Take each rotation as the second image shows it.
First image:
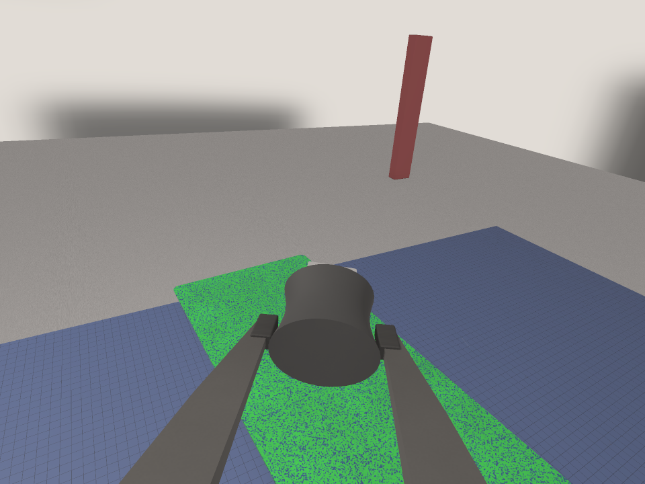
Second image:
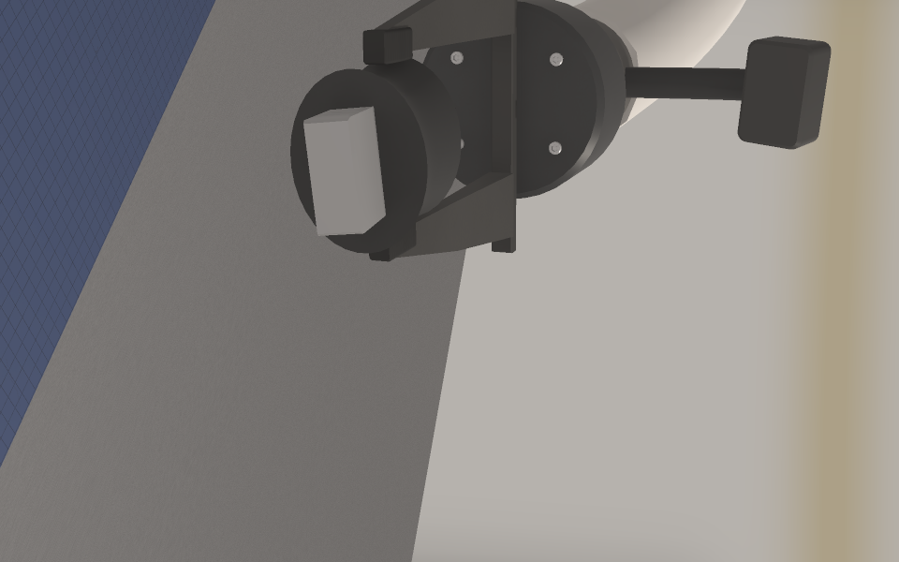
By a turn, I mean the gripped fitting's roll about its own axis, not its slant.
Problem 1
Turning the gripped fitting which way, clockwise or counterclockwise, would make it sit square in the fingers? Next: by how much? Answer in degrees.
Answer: clockwise, 5°
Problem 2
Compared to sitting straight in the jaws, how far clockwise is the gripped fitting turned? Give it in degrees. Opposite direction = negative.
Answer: -5
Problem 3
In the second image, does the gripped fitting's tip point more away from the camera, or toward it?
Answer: toward
